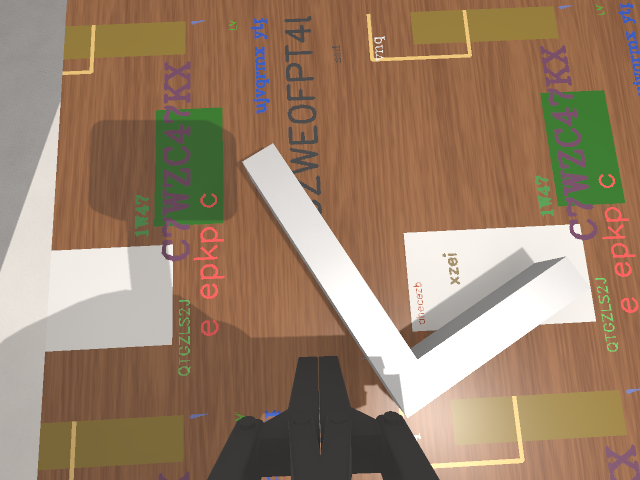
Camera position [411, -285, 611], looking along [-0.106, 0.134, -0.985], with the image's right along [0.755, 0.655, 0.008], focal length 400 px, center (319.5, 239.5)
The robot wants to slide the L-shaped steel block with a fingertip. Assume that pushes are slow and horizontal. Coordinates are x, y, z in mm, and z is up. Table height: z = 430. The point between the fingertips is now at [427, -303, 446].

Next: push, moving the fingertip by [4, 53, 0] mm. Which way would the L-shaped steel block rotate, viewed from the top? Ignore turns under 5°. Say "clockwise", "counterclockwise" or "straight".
straight

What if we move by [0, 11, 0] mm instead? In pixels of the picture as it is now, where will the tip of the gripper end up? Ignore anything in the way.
[336, 348]

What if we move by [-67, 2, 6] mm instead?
[195, 254]

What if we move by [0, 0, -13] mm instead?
[318, 365]

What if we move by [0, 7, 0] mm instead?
[330, 356]

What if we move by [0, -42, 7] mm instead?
[243, 462]

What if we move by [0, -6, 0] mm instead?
[308, 381]
